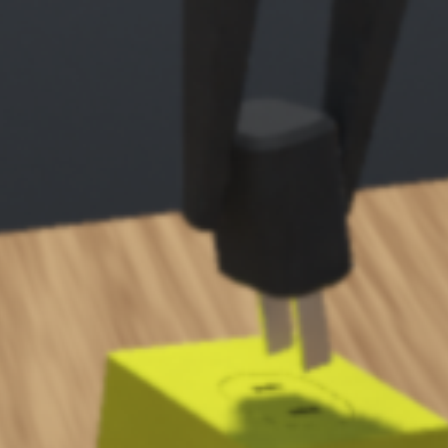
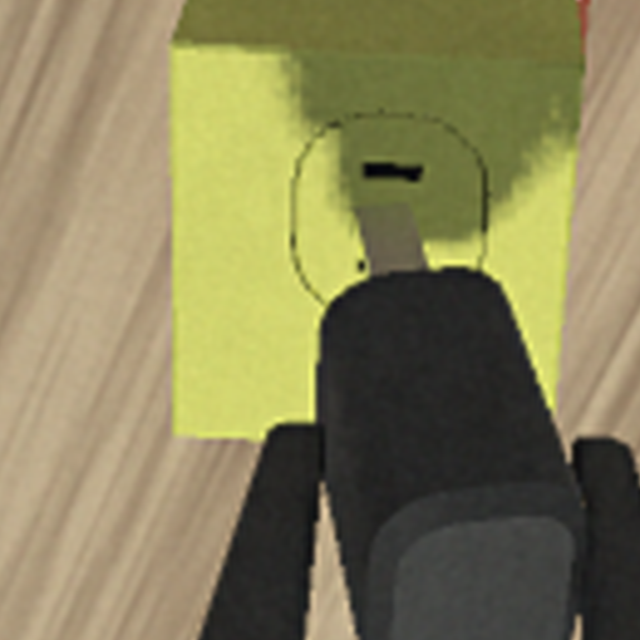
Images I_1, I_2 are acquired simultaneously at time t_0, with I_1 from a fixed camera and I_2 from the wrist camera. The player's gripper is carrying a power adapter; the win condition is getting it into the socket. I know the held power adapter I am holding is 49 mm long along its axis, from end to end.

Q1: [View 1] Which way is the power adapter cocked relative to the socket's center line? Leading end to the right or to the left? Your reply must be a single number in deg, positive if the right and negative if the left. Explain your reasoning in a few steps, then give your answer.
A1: Leading end at [298, 360]
30 mm back along its center line: [277, 214]
If it were straight, that would be at [319, 212]
The difference has a component of 41.0 px to the left
At about 5.32 px/mm, that's 41.0 / 5.32 = 7.7 mm
Its tail end leans asin(7.7 / 30) = 15° that way, so its leading end points to the right
=> +15
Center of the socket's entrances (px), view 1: [286, 399]
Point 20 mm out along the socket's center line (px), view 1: [299, 302]
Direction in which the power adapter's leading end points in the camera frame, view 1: [0.14, 0.91, 0.39]
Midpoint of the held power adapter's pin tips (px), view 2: [376, 252]
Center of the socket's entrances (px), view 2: [389, 219]
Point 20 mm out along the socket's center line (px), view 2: [381, 320]
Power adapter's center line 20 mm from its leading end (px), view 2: [412, 379]
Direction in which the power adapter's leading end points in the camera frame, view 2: [-0.21, -0.47, 0.85]
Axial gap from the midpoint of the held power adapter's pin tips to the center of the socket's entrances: 8.3 mm
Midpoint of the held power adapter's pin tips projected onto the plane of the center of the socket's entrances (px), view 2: [380, 213]
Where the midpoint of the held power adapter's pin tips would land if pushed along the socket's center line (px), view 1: [293, 399]

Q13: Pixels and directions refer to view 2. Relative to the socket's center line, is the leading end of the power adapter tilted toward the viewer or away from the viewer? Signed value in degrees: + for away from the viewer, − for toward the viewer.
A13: -7

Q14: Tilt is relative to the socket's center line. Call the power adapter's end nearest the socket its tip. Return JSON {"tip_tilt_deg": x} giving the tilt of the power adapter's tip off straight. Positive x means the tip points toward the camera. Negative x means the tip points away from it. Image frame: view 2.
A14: {"tip_tilt_deg": 7}
